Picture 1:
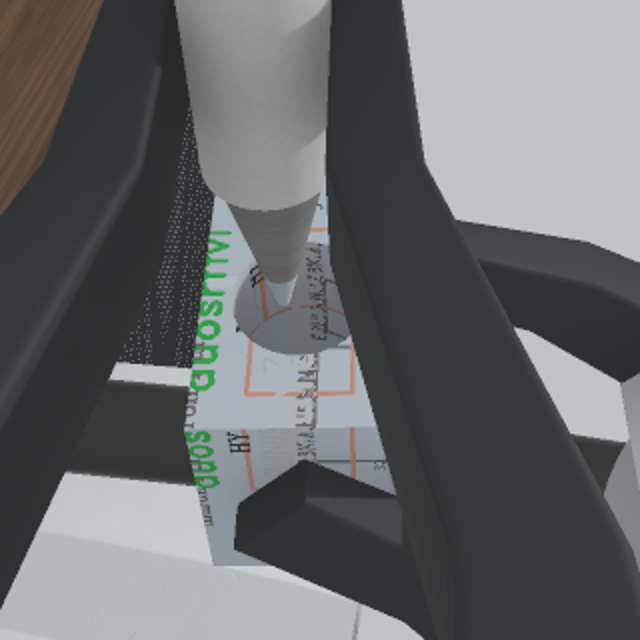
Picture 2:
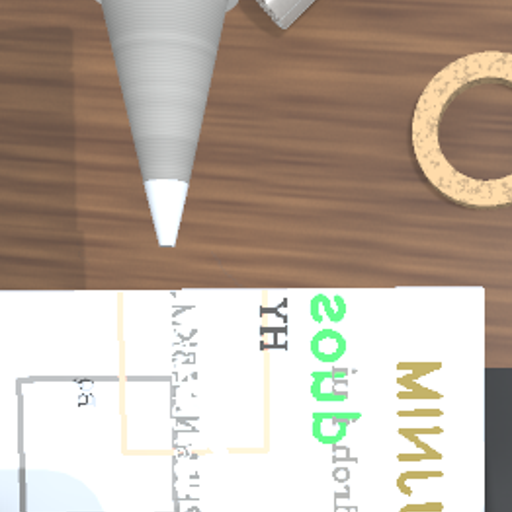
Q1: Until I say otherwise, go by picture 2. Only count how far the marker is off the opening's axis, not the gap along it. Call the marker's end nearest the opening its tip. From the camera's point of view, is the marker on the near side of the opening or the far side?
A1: The far side.
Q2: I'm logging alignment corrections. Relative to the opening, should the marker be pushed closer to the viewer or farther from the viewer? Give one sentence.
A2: It should be pushed closer to the viewer.
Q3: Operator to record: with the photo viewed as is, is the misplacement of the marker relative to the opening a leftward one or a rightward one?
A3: Leftward
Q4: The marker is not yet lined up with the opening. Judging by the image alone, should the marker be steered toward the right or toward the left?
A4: Toward the right
